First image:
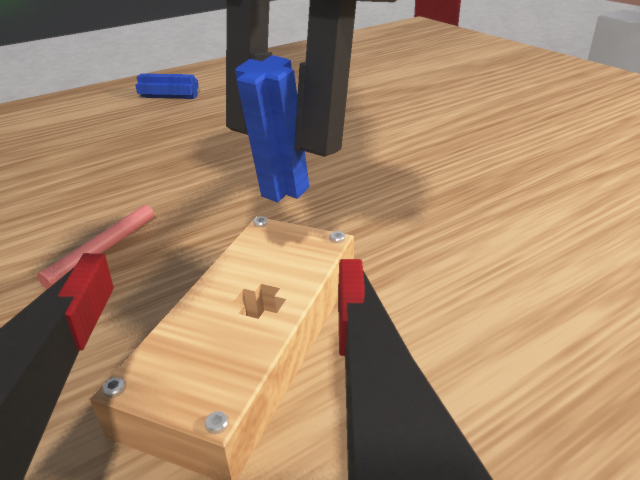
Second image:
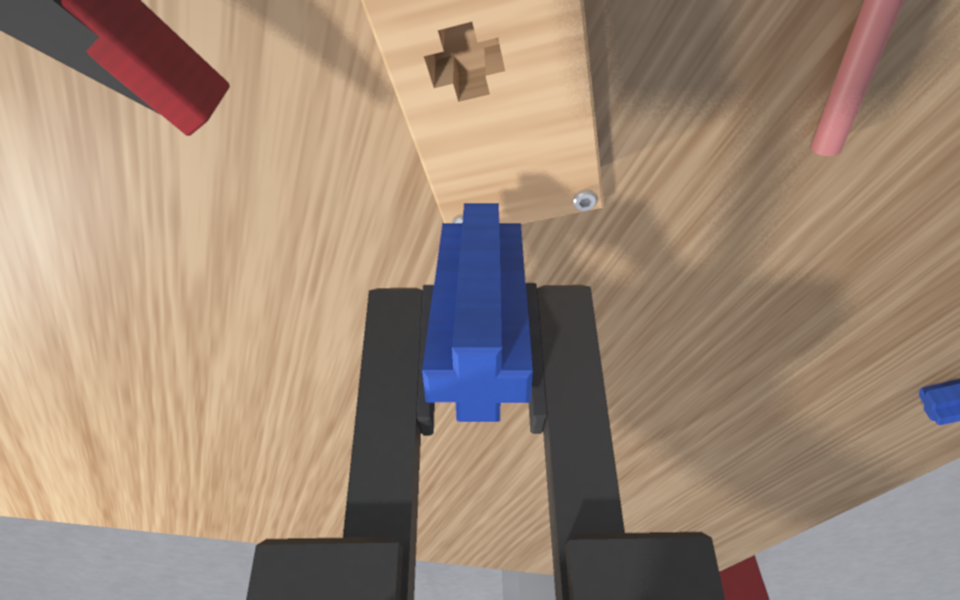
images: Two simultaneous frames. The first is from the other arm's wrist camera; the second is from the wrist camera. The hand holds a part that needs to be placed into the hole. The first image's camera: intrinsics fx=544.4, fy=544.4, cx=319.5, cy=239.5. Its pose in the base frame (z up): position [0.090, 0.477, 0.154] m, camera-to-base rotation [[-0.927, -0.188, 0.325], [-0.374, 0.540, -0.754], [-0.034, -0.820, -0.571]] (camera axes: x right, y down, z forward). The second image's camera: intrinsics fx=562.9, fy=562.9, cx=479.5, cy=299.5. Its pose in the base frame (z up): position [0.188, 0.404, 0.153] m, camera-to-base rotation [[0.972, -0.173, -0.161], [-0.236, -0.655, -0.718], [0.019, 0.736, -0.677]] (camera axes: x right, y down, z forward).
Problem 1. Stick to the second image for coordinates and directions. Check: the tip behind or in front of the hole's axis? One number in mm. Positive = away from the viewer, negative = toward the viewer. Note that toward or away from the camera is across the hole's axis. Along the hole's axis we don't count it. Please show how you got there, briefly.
The second image: tip at x=481, y=235, hole at x=464, y=63
The first image: tip at x=284, y=188, hole at x=259, y=300
Let g be the gap along the axis, d the offset away from the second image's camera, and s the offset to the right in the second image
s ≈ 3.2 mm
In the second image it looks 35.9 mm out along the axis: 0.42 g + 0.91 d - 0.02 s = 35.9
In the first image it looks 39.3 mm out along the axis: 0.76 g + 0.46 d + 0.46 s = 39.3
Solving: g = 35.9 mm, d = 23.0 mm
Answer: 23.0
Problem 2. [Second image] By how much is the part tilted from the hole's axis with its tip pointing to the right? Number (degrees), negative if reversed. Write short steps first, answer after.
Tip at x=481, y=235
30 mm back along its center line: x=479, y=322
If it were straight, that would be at x=485, y=338
The difference has a component of 5.5 px to the left
At about 5.32 px/mm, that's 5.5 / 5.32 = 1.0 mm
Its tail end leans asin(1.0 / 30) = 2° that way, so its tip points to the right
Answer: 2
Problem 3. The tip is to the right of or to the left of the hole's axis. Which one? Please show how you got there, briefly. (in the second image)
Tip at x=481, y=235, hole at x=464, y=63
Gap along the axis ≈ 35.9 mm
Pushed straight in, it lands at x=479, y=148
Its miss has a component of 12.6 px to the right
Scale that way ≈ 3.92 px/mm
Offset = 12.6 / 3.92 = 3.2 mm
Answer: right
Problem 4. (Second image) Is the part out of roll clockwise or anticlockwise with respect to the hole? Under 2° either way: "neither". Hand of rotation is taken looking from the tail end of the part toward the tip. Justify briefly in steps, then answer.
Across its tip, its midline runs from x=447, y=235 to x=516, y=235
Matched to the hole, that would run from x=448, y=242 to x=515, y=228
So it's rolled about 13° clockwise
Answer: clockwise
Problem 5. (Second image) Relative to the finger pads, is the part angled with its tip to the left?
no
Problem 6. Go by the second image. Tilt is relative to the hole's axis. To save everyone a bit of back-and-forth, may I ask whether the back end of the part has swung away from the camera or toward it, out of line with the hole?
Toward
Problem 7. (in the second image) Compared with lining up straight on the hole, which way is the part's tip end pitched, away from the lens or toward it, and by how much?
Away from the lens, 9°
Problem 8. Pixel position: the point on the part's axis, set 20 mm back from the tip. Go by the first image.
x=276, y=141
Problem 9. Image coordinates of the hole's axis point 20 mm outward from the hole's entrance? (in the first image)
x=254, y=257
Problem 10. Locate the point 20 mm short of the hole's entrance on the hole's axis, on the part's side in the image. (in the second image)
x=464, y=105
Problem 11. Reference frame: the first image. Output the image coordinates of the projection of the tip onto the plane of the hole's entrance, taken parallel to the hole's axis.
x=290, y=265
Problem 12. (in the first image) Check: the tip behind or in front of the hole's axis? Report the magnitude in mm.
19.2 mm behind
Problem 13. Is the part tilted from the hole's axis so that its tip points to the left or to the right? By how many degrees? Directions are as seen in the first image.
4° right
